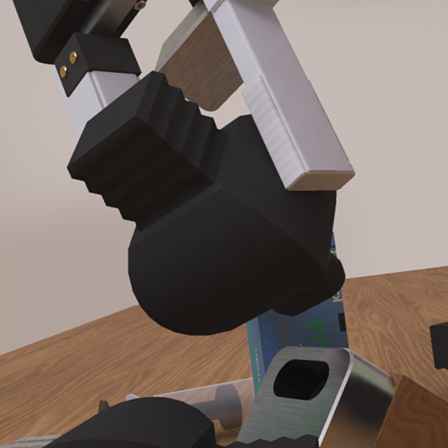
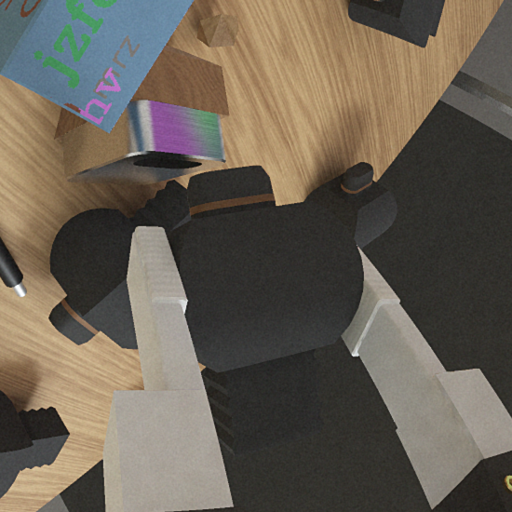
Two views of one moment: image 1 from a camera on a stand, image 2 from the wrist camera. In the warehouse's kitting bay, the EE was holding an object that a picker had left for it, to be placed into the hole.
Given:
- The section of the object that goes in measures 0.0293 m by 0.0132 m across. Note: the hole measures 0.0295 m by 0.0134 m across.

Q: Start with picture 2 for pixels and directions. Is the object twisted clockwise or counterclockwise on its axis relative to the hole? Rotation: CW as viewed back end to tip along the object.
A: counterclockwise

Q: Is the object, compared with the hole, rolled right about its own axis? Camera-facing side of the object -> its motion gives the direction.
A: no

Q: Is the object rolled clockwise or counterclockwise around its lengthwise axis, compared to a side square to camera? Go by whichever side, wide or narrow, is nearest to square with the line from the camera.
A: clockwise

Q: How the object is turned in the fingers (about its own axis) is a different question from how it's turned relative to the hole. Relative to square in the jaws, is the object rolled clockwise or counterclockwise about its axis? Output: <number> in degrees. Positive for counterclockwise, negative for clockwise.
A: 1

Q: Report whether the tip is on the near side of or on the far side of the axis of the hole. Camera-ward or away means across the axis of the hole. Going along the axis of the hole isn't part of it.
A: near side

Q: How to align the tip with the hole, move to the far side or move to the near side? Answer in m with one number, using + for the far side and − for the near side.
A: 0.0175

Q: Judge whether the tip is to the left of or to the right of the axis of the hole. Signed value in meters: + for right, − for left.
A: 0.0196

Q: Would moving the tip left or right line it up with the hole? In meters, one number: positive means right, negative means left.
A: -0.0196

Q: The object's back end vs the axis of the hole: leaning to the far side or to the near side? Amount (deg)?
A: 1° to the near side
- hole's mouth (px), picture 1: (300, 379)
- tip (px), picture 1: (315, 293)
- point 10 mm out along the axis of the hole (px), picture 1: (276, 364)
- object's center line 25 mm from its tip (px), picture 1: (261, 248)
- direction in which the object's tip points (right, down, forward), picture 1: [0.68, 0.59, 0.42]
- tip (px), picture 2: (226, 172)
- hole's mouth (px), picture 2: (168, 163)
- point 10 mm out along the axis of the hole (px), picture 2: (171, 190)
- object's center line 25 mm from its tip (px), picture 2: (241, 248)
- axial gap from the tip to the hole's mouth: 0.0080 m
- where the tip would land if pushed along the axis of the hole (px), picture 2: (223, 148)
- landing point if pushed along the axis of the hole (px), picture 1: (333, 305)
